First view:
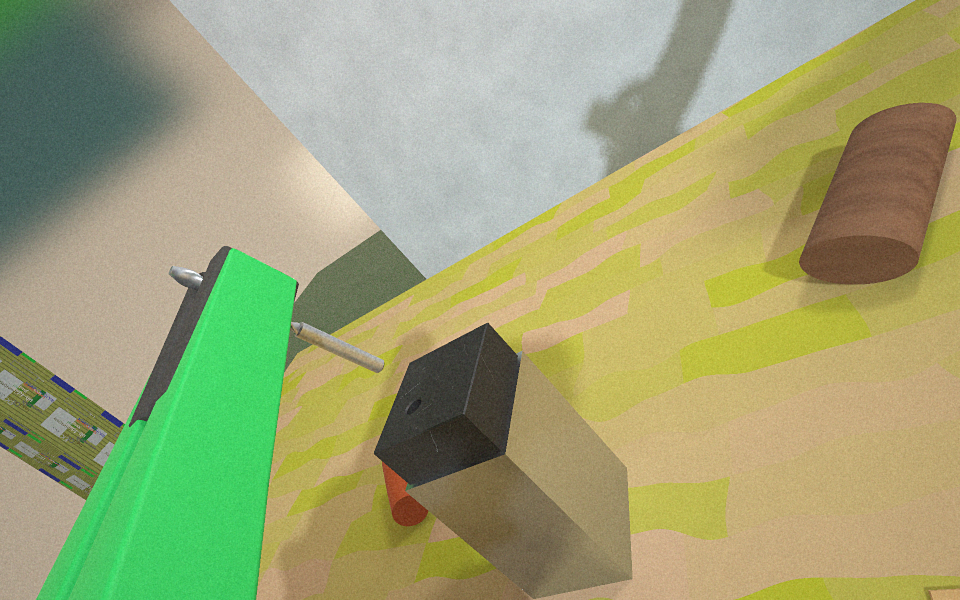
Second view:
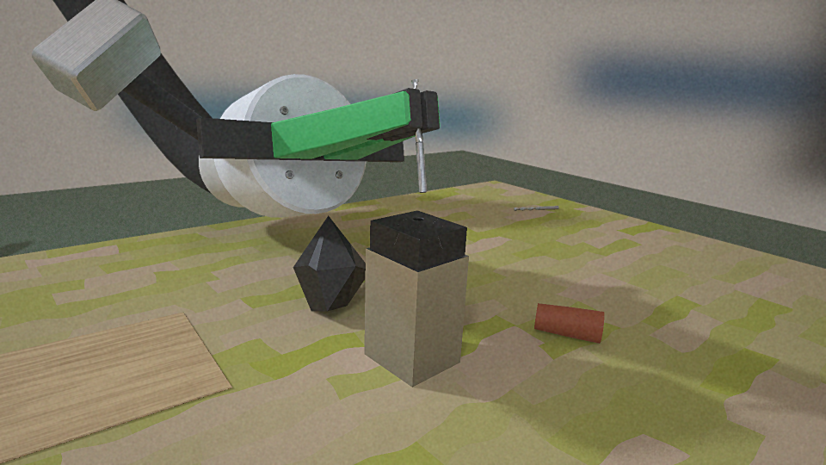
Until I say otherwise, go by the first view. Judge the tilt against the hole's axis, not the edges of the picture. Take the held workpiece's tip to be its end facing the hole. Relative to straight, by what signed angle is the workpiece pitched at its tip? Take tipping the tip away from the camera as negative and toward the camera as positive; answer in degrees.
-7.9°
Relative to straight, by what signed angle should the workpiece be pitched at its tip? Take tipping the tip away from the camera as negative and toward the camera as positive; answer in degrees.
+7.9°
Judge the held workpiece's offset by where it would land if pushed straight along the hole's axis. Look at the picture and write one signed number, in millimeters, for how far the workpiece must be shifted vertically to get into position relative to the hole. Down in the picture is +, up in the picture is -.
+1.5 mm
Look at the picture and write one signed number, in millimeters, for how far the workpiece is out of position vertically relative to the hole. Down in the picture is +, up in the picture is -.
-1.5 mm
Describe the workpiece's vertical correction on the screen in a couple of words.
Move it down
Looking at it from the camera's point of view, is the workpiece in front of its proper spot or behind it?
behind
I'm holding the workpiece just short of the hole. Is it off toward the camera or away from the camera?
It's off away from the camera.
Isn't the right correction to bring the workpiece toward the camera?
Yes
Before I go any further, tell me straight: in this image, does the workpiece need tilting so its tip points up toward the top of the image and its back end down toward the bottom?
No
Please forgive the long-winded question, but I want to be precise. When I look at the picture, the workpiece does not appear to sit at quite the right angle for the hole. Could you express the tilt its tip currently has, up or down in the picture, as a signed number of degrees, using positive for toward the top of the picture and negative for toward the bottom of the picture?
+16.4°
